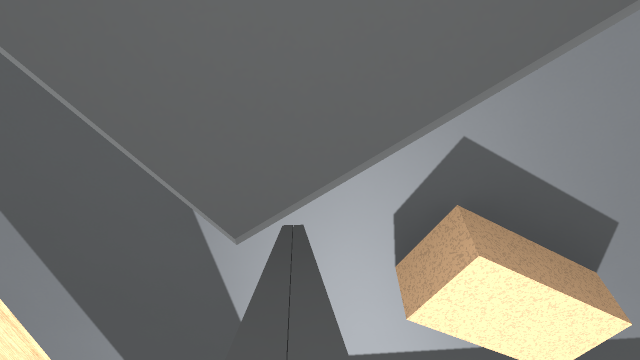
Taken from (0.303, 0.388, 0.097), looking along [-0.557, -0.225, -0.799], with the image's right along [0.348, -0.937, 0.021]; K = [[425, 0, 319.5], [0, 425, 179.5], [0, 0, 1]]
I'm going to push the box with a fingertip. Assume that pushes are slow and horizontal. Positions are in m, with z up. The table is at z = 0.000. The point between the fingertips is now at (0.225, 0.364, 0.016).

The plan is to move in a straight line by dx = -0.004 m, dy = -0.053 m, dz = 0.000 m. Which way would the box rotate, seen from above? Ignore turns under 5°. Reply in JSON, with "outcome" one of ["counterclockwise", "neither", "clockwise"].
{"outcome": "neither"}

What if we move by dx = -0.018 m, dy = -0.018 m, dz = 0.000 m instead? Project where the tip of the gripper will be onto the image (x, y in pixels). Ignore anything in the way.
(334, 294)

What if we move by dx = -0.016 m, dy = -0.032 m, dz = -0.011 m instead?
(374, 272)

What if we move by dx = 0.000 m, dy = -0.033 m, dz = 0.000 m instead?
(406, 267)

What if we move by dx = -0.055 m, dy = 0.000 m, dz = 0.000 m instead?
(243, 349)
